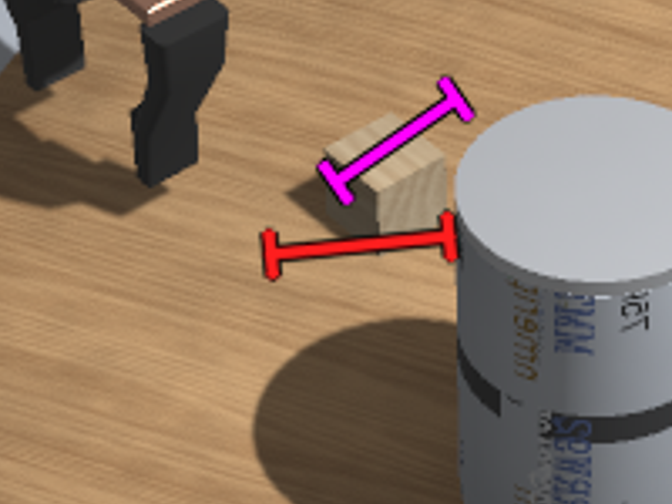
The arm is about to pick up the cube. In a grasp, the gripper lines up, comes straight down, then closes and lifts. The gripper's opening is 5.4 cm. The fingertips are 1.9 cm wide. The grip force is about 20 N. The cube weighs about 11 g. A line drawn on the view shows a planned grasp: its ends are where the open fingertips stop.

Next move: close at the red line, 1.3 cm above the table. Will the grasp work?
No
